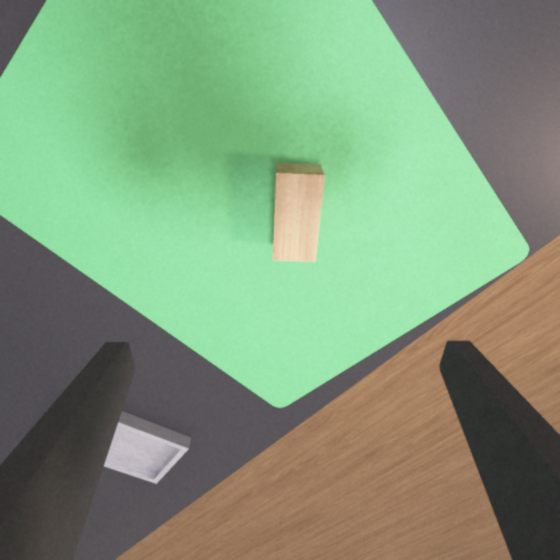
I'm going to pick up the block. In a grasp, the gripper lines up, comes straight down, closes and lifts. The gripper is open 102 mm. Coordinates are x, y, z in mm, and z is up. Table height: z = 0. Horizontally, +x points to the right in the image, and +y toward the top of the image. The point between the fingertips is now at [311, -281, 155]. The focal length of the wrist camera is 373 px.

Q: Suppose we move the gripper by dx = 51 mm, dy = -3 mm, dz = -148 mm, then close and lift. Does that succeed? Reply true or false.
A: false

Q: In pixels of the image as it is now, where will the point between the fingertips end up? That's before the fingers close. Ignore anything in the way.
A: [358, 200]

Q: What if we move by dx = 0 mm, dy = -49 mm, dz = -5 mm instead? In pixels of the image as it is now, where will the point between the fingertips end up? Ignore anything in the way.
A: [286, 434]

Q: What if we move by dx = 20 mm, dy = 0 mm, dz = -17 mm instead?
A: [341, 321]

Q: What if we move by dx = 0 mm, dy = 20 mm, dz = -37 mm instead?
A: [286, 247]
